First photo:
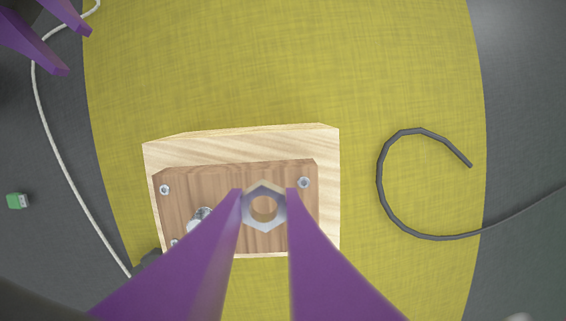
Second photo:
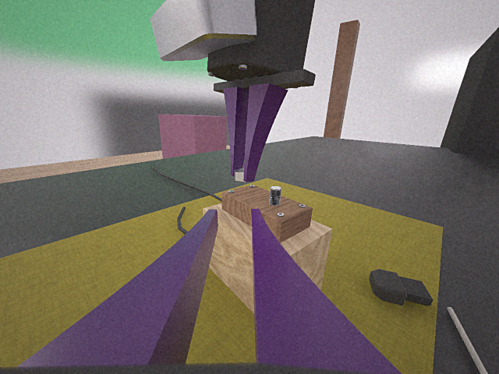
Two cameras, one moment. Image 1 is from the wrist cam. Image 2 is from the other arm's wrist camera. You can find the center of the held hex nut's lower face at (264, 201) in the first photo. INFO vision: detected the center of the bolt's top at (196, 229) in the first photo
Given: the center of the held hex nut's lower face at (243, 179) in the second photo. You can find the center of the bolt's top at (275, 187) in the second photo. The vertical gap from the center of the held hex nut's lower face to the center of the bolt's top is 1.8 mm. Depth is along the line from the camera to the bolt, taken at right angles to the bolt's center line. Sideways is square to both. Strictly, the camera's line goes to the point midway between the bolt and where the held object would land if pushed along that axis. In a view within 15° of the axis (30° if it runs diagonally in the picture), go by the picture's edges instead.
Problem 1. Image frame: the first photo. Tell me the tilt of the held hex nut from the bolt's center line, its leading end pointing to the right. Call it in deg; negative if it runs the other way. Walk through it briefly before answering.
Leading end at (264, 201)
10 mm back along its center line: (263, 213)
If it were straight, that would be at (262, 213)
The difference has a component of 0.9 px to the right
At about 3.66 px/mm, that's 0.9 / 3.66 = 0.2 mm
Its tail end leans asin(0.2 / 10) = 1° that way, so its leading end points to the left
Final answer: -1
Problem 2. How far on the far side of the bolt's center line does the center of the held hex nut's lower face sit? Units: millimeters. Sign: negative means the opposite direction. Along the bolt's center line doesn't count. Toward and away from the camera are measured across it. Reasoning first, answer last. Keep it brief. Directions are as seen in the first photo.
The first photo: leading end at (264, 201), bolt at (196, 229)
The second photo: leading end at (243, 179), bolt at (275, 187)
Let g be the gap along the axis, d the offset away from the first photo's camera, and s the offset to the right in the first photo
s ≈ 15.9 mm
In the first photo it looks -18.6 mm out along the axis: 0.52 g + 0.84 d - 0.14 s = -18.6
In the second photo it looks 4.2 mm out along the axis: 0.95 g + 0.11 d + 0.3 s = 4.2
Solving: g = 1.8 mm, d = -20.6 mm
Final answer: -20.6
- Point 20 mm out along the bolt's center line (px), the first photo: (176, 260)
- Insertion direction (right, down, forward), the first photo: [-0.01, -0.19, 0.98]
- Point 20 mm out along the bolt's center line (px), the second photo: (278, 159)
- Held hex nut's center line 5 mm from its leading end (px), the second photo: (243, 173)
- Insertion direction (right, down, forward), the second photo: [-0.04, 0.94, 0.33]
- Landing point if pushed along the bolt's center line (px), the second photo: (243, 181)
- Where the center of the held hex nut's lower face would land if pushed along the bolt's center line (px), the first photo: (264, 199)
